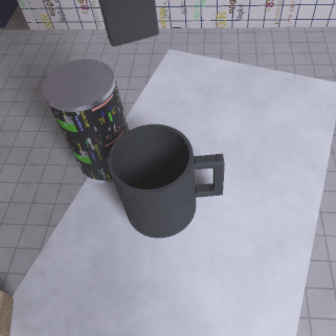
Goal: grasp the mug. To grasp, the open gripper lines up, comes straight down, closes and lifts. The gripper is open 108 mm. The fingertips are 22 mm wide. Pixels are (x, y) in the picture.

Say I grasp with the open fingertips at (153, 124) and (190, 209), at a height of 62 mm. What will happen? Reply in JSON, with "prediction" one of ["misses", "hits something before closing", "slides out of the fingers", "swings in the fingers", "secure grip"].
{"prediction": "secure grip"}
